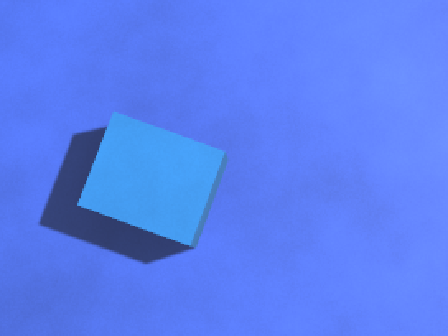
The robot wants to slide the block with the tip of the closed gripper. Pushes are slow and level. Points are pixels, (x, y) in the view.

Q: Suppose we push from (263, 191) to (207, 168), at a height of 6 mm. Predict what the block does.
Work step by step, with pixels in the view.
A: In the view, it goes mostly left.
The center of mass is at (155, 181).
The push's line passes above the center of mass.
Pushing left, above the center of mass, turns it counterclockwise.
Answer: It slides, and turns counterclockwise by about 10° (seen from above).
